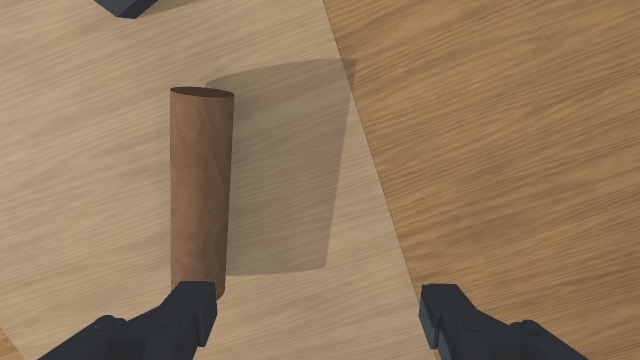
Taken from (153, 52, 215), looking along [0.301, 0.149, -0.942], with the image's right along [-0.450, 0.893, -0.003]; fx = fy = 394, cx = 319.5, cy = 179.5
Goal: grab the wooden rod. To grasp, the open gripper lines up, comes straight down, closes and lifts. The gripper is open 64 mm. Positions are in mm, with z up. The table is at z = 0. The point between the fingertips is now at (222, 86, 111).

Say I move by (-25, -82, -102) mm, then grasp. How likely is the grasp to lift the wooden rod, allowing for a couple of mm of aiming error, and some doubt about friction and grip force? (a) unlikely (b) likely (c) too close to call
a

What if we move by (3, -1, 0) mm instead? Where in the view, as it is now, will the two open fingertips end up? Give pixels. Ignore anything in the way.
(209, 303) and (411, 306)

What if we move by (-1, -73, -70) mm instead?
(106, 138) and (247, 140)

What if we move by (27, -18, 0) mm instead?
(136, 337) and (331, 340)

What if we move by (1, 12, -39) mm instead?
(267, 250) and (421, 252)

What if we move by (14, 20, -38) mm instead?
(270, 284) and (422, 286)

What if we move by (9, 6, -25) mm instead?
(239, 281) and (406, 282)
